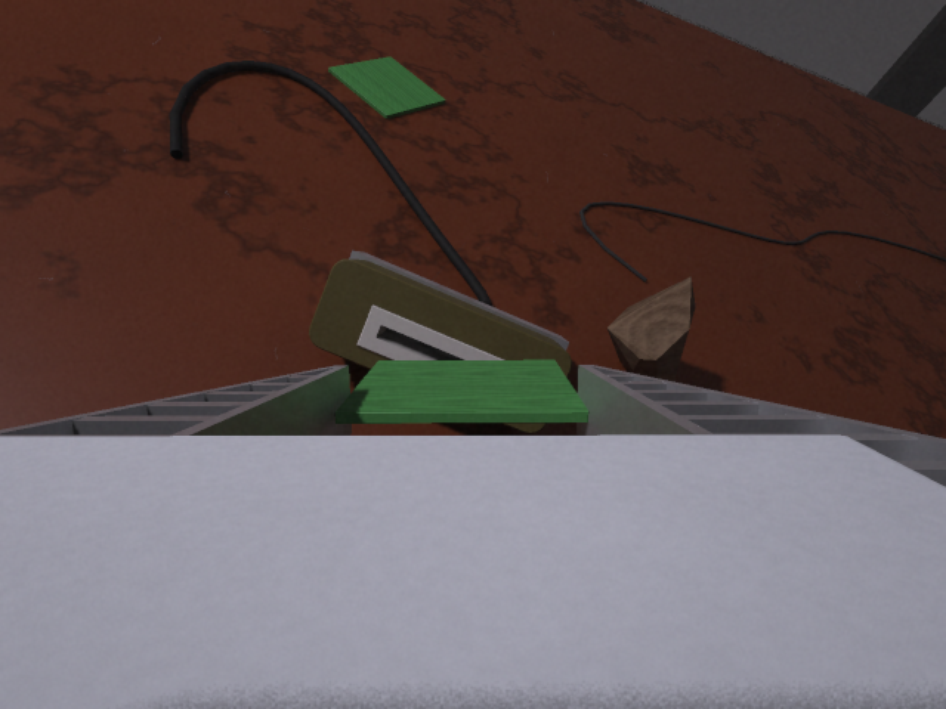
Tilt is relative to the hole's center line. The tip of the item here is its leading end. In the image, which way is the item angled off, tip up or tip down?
Tip up
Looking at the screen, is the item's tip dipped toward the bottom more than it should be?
No
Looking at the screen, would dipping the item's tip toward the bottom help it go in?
Yes
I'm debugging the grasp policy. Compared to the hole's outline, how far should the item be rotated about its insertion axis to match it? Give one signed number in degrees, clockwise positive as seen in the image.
23°
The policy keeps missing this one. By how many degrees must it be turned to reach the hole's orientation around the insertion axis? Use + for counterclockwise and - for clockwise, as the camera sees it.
-23°
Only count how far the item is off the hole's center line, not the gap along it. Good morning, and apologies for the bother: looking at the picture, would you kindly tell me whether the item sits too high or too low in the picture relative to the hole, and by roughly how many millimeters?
Too high, by 4.1 mm
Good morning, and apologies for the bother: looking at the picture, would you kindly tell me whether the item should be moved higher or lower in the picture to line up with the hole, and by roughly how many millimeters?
Lower, by 4.1 mm
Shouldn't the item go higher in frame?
No
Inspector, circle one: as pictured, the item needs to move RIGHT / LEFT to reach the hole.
Left
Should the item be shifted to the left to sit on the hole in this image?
Yes
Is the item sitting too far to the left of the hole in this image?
No
